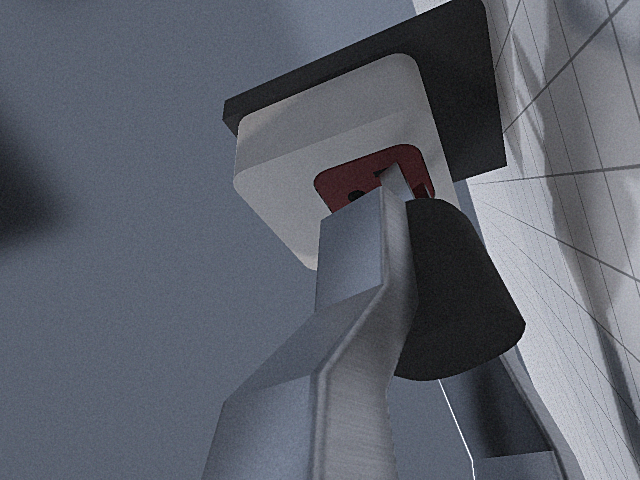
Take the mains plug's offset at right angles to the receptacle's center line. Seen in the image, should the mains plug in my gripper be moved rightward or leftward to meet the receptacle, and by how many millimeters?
Leftward, 3.2 mm
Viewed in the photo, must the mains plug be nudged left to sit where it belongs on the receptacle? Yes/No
Yes
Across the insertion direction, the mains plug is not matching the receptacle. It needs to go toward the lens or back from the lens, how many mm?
Back from the lens, 2.3 mm.
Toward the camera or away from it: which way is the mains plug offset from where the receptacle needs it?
Toward
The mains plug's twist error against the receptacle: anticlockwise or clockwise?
The twist error is anticlockwise.
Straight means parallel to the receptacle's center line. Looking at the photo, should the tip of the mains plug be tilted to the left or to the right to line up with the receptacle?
To the right.
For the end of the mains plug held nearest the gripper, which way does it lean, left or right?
right
